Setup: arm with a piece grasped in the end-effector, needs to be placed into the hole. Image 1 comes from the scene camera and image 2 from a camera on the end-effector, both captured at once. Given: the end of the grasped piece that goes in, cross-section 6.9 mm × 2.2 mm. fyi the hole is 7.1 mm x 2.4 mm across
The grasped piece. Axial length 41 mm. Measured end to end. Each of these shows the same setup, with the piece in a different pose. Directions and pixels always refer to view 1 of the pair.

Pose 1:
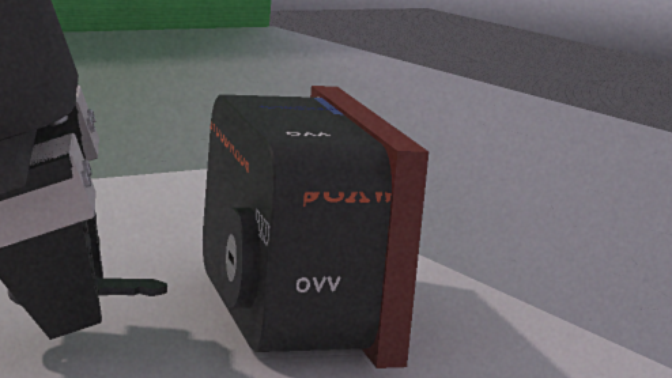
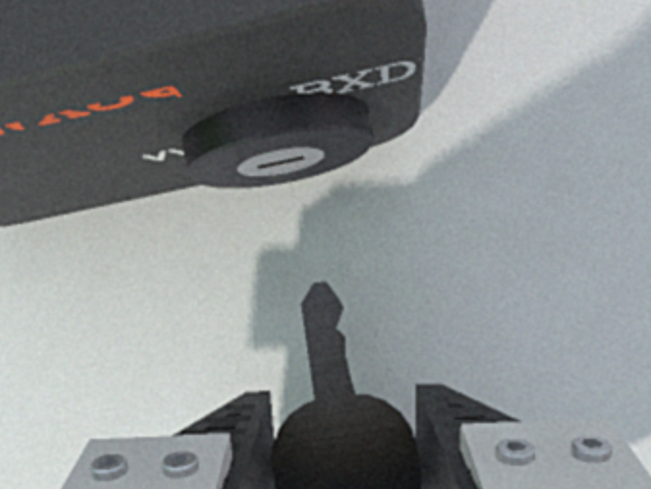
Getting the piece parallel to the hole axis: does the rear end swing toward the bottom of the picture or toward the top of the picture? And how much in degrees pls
2° down
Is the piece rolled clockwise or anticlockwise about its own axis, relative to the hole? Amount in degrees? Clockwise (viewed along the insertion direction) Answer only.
5° clockwise

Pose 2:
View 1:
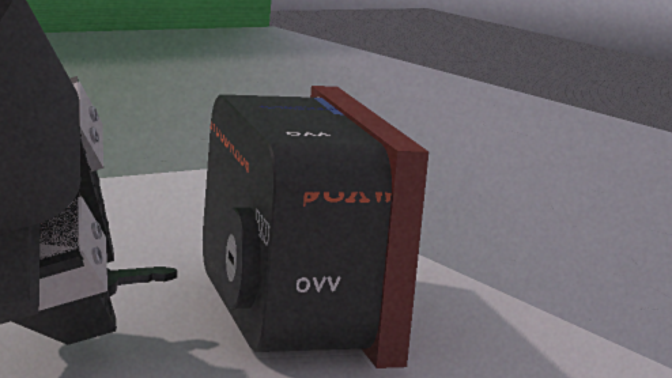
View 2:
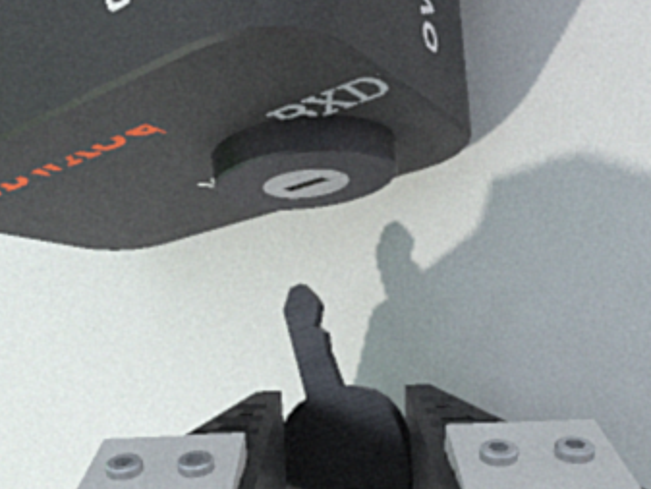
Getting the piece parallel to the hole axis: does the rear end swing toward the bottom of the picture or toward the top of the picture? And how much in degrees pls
3° up
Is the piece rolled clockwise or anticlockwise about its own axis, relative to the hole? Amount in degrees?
0°

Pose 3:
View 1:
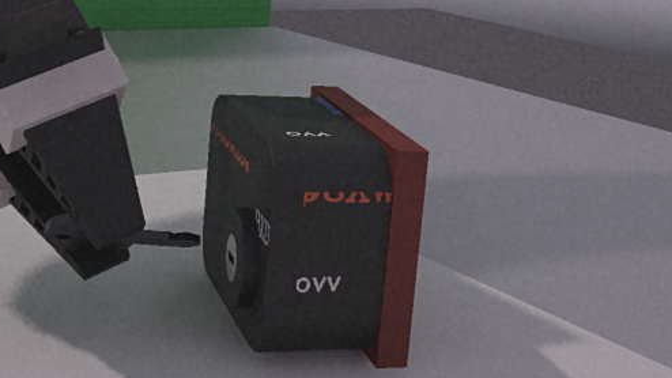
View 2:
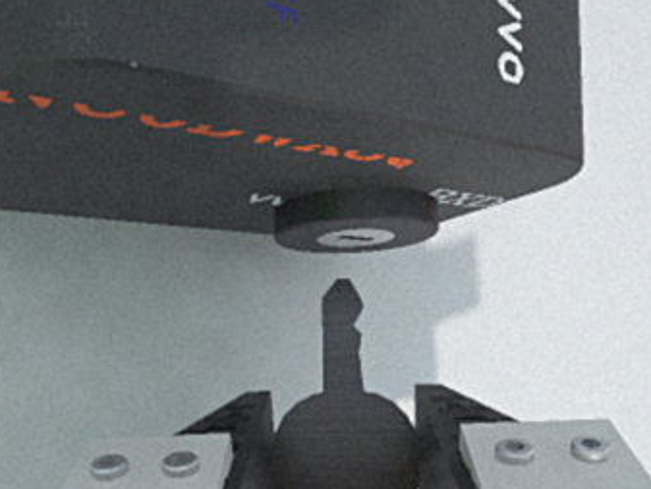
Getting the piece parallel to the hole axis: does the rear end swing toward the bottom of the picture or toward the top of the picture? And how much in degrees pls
4° down
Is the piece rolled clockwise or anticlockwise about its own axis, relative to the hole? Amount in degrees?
36° anticlockwise

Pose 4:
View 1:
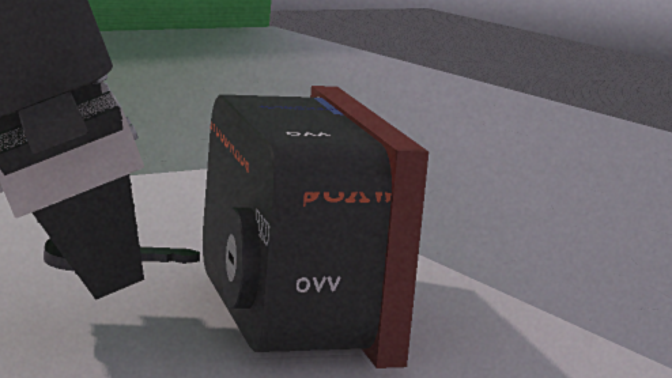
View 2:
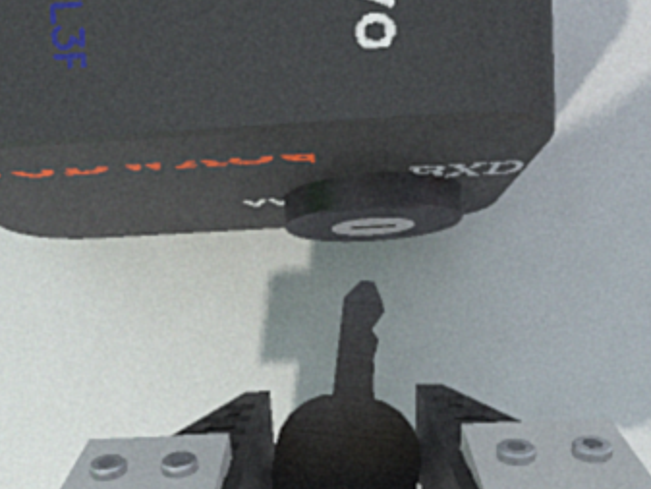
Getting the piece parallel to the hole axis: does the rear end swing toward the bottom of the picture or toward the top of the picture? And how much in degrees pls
3° down
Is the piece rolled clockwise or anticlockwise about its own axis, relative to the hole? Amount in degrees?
0°

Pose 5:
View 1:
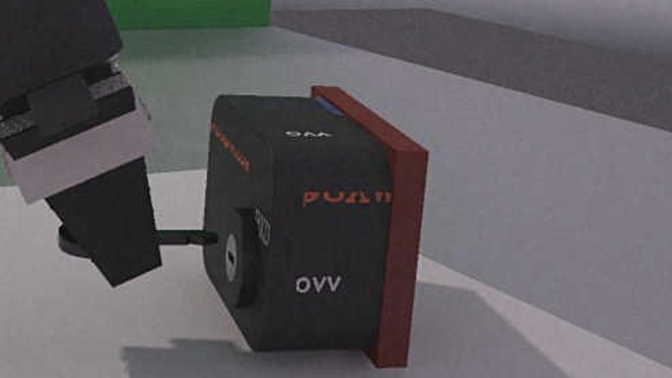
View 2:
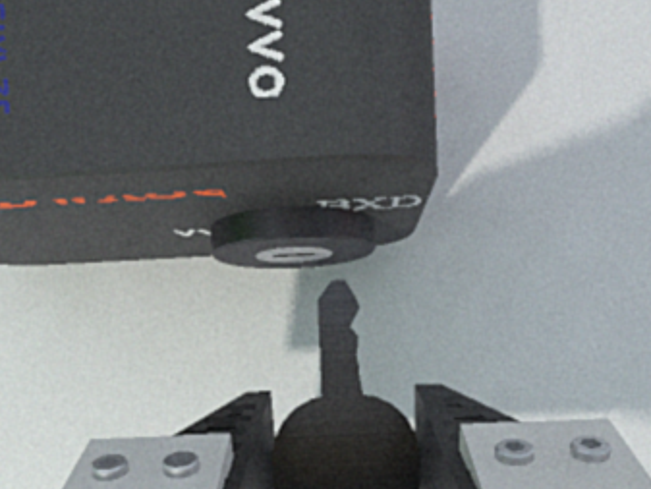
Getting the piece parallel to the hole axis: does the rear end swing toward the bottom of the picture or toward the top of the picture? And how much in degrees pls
0°
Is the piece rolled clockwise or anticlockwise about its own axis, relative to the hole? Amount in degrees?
1° clockwise

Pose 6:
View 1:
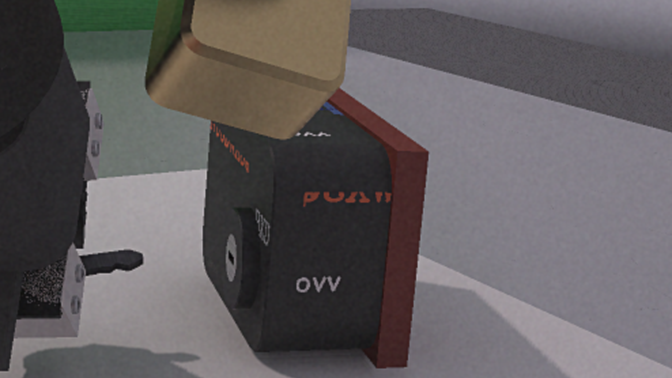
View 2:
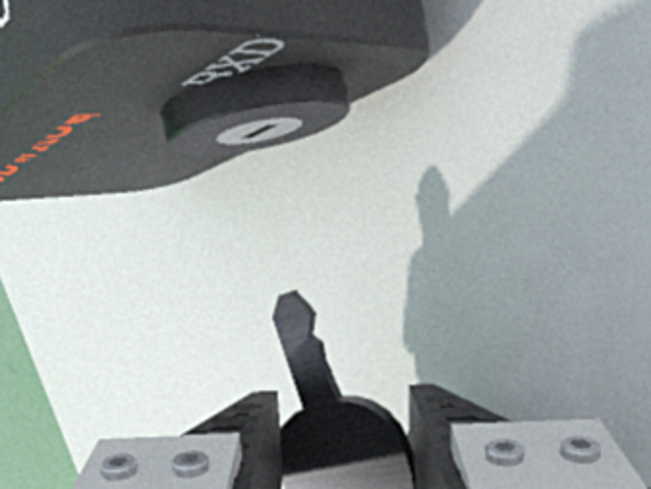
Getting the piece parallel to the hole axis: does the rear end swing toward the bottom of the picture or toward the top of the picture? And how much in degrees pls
7° up
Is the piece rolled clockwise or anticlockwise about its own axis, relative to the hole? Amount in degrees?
19° clockwise
